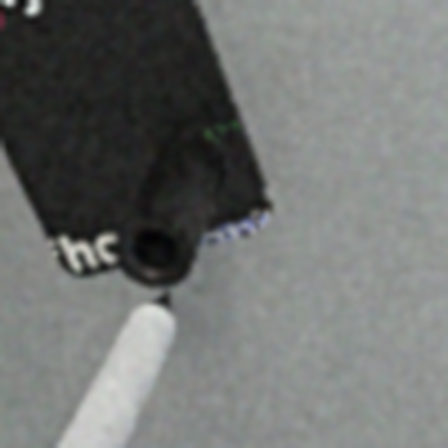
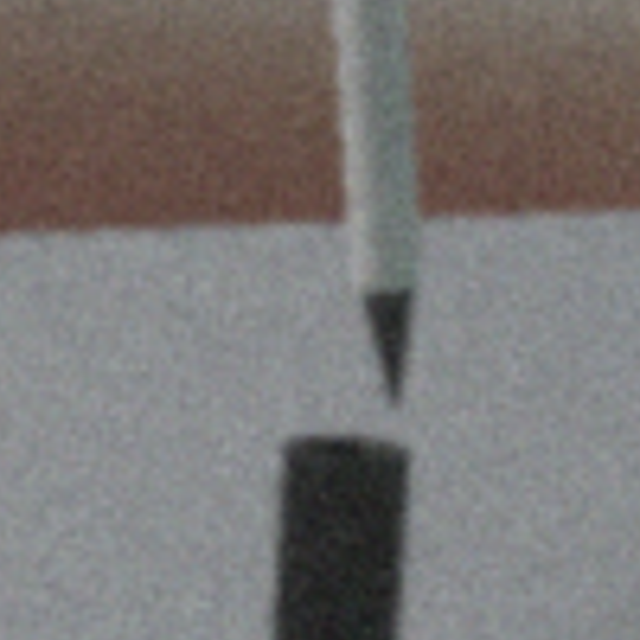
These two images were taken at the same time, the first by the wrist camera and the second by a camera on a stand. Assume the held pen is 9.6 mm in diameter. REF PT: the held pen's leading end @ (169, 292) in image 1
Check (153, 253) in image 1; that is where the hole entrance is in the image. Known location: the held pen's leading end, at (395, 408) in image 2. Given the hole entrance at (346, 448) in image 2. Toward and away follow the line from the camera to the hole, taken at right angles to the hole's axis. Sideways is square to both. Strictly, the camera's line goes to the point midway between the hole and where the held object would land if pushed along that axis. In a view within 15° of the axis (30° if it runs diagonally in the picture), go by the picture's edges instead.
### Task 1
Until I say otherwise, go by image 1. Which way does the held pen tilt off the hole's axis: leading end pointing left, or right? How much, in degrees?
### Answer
right, 3 degrees
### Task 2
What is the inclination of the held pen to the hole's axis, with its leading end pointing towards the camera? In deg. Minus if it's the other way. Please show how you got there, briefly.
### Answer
If it were straight, the held pen would be seen about 32° from end-on
It's seen about 26° from end-on
Its tail end leans 32 - 26 = 6° towards the camera, so its leading end points away from the camera
=> -6
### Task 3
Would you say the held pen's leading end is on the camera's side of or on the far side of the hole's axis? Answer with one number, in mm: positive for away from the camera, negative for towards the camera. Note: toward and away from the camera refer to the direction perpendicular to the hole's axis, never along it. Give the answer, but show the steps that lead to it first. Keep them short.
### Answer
Image 1: leading end at (169, 292), hole at (153, 253)
Image 2: leading end at (395, 408), hole at (346, 448)
Let g be the gap along the axis, d the offset away from image 1's camera, and s the offset to the right in image 1
s ≈ 6.3 mm
In image 1 it looks 6.5 mm out along the axis: 0.51 g + 0.86 d - 0.02 s = 6.5
In image 2 it looks 6.0 mm out along the axis: 0.98 g - 0.07 d + 0.19 s = 6.0
Solving: g = 5.2 mm, d = 4.6 mm
=> 4.6
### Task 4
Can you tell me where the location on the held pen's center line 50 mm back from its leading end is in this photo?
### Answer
(114, 402)
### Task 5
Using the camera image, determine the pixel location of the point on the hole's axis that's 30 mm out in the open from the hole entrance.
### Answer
(123, 324)
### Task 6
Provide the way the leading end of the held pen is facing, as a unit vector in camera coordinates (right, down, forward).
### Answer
[0.07, -0.41, 0.91]
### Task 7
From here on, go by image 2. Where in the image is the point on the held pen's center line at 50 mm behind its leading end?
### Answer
(373, 58)
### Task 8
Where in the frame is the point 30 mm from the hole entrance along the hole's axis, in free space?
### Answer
(359, 238)
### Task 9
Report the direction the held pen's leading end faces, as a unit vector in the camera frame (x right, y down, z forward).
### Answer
[0.04, 0.97, 0.24]
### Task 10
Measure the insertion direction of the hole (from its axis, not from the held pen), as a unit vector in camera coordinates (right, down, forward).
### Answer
[-0.08, 0.97, 0.22]
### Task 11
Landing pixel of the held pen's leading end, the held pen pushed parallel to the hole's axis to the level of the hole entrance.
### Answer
(393, 444)
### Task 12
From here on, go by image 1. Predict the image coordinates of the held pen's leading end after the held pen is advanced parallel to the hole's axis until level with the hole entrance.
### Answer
(174, 280)
